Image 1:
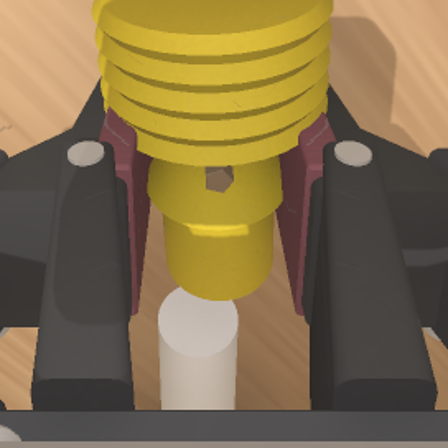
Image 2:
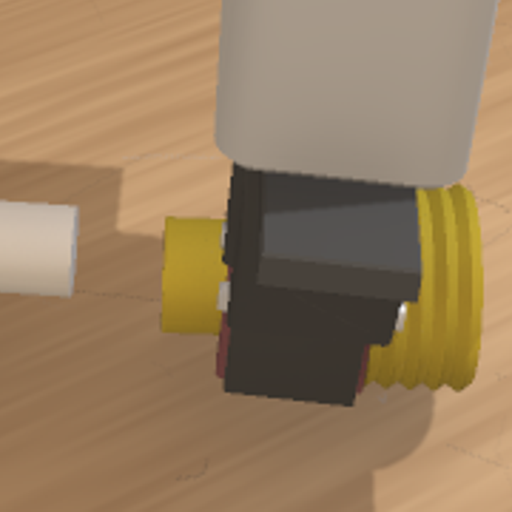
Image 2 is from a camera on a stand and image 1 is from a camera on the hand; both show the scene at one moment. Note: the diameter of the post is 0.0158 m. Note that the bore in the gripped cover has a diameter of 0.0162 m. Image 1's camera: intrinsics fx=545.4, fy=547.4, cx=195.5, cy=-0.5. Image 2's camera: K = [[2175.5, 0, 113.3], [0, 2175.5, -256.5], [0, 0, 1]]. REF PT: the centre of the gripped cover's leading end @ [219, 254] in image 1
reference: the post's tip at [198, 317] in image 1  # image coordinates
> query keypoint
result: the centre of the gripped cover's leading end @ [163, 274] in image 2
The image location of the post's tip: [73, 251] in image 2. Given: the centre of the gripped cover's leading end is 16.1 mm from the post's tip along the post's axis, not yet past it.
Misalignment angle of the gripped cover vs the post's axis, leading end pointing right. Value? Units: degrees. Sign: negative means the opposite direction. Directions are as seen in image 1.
+2
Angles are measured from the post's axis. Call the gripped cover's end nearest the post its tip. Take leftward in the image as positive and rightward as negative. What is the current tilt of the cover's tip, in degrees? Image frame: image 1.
-2°
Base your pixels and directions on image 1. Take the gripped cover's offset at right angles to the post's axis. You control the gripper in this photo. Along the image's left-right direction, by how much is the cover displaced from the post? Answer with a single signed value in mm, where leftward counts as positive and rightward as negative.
-4 mm
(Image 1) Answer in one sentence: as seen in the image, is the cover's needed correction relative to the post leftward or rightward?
Its needed correction is leftward.
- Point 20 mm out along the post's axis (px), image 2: [186, 259]
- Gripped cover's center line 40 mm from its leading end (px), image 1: [213, 65]
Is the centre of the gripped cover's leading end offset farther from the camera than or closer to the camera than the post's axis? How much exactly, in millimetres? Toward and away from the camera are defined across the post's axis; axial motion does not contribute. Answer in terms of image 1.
Farther, 1 mm
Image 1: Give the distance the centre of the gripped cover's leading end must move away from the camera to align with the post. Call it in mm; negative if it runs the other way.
-1
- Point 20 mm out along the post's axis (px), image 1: [198, 240]
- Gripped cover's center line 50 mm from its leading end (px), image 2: [448, 286]
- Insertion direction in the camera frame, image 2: [-1.00, -0.06, 0.06]
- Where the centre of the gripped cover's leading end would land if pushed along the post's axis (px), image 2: [71, 267]
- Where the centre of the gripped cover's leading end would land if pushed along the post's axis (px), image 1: [218, 315]
